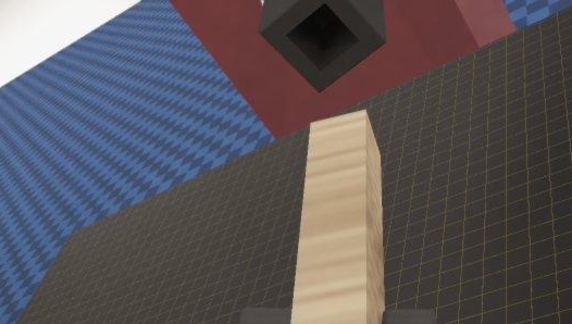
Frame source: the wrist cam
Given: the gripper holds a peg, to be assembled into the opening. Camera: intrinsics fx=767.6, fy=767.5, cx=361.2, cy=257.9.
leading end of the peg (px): [346, 139]
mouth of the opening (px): [322, 37]
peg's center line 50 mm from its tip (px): [340, 306]
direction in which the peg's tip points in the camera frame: [0.00, -0.66, 0.75]
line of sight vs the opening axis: 27°
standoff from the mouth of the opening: 30 mm
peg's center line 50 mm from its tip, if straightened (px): [346, 312]
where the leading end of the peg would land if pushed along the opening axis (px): [346, 69]

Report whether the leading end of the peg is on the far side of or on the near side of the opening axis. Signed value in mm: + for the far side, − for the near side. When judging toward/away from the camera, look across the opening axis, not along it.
8

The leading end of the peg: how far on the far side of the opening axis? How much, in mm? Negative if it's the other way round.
8

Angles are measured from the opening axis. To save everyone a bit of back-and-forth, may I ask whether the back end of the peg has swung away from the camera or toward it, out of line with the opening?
Toward

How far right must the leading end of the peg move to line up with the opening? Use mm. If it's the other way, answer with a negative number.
-6

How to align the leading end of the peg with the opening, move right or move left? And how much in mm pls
left, 6 mm

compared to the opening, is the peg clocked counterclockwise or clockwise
clockwise

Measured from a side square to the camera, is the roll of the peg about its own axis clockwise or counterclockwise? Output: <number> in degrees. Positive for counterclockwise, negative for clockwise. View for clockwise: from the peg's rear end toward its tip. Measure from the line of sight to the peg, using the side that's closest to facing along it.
18

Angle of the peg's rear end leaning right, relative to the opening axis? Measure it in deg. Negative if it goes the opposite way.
-1
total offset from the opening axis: 10 mm
